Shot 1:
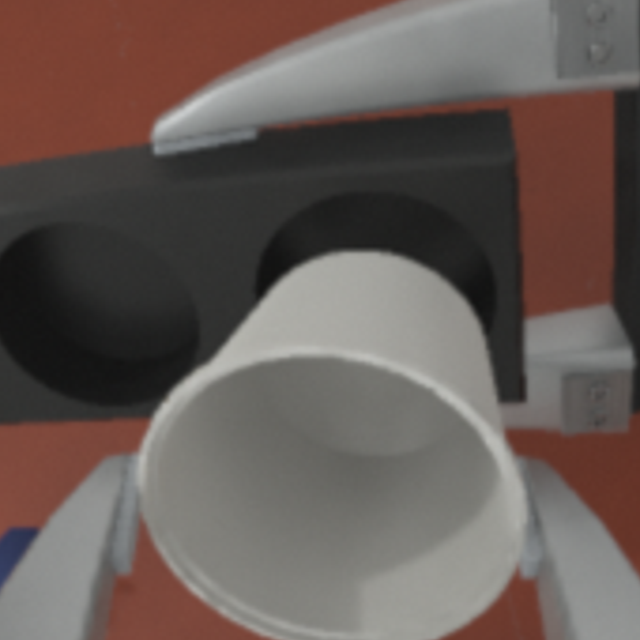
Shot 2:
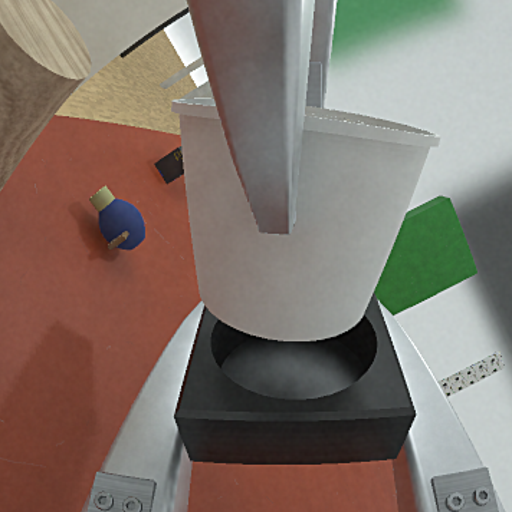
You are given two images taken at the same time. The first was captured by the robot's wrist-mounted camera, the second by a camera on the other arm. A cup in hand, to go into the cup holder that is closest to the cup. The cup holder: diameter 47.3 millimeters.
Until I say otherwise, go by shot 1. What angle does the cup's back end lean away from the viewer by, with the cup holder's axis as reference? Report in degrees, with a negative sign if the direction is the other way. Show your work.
If it were straight, the cup would be seen about 37° from end-on
It's seen about 32° from end-on
Its back end leans 37 - 32 = 5° toward the viewer, so its leading end points away from the viewer
So: -5
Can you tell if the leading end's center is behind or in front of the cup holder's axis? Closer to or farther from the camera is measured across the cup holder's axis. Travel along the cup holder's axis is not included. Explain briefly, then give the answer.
Shot 1: leading end at [367, 360], cup holder at [375, 299]
Shot 2: leading end at [283, 287], cup holder at [294, 334]
Let g be the gap along the axis, d the offset away from shot 1's camera, and s the offset to the right in shot 1
s ≈ 0.0 mm
In shot 1 it looks 11.1 mm out along the axis: 0.55 g + 0.83 d = 11.1
In shot 2 it looks 12.1 mm out along the axis: 0.76 g + 0.11 d - 0.64 s = 12.1
Solving: g = 15.5 mm, d = 3.1 mm
So: behind
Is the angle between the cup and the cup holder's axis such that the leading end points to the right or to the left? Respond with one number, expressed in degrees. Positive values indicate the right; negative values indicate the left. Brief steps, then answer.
Leading end at [367, 360]
30 mm back along its center line: [342, 458]
If it were straight, that would be at [353, 474]
The difference has a component of 12.7 px to the left
At about 6.35 px/mm, that's 12.7 / 6.35 = 2.0 mm
Its back end leans asin(2.0 / 30) = 4° that way, so its leading end points to the right
So: 4
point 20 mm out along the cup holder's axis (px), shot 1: [367, 362]
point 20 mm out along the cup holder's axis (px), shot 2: [295, 274]
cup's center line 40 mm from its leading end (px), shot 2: [304, 130]
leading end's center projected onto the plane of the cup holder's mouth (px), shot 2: [283, 333]
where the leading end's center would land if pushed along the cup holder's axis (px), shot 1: [373, 313]
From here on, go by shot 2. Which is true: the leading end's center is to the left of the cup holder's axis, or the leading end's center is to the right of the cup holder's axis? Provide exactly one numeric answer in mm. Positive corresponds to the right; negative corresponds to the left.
-3.1
